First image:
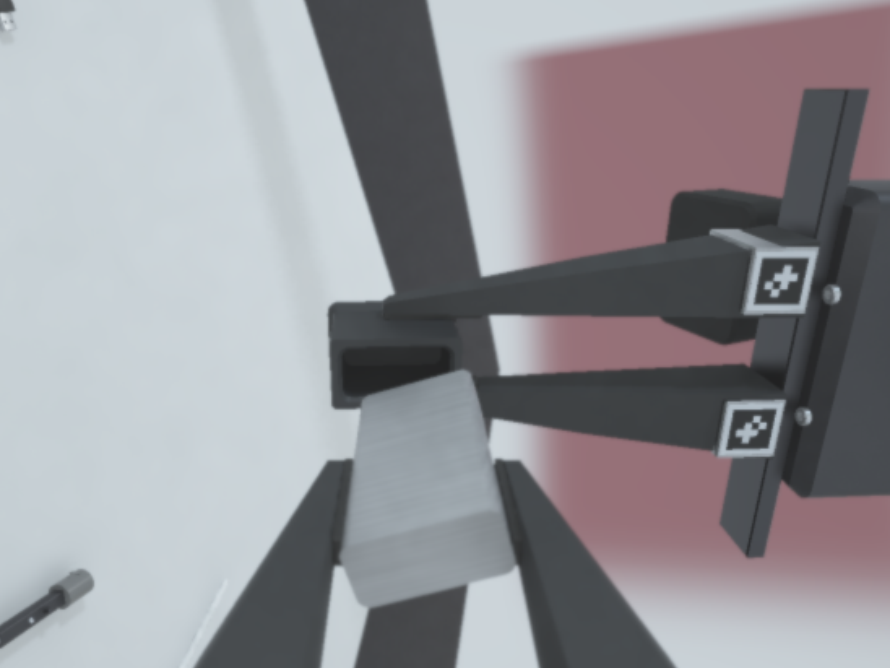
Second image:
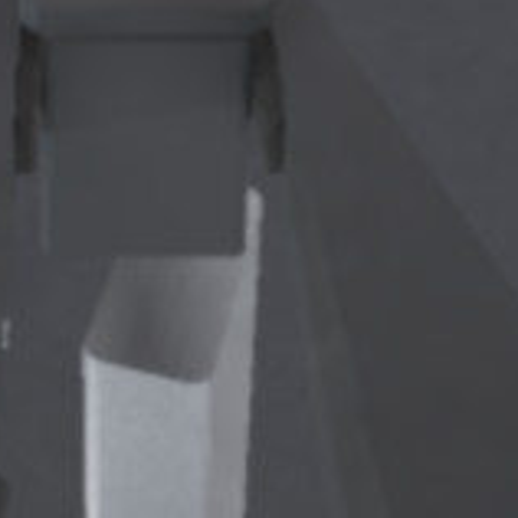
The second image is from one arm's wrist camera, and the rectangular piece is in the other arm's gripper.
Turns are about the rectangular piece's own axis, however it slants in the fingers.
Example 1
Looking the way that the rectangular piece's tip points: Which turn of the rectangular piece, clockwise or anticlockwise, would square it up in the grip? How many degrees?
16.9° clockwise
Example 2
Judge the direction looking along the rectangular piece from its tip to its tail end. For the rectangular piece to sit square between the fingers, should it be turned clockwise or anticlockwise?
Anticlockwise
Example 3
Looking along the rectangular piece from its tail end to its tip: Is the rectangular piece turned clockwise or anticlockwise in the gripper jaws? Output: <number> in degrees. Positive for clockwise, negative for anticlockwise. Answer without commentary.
-16.9
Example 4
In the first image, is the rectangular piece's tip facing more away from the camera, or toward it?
Away
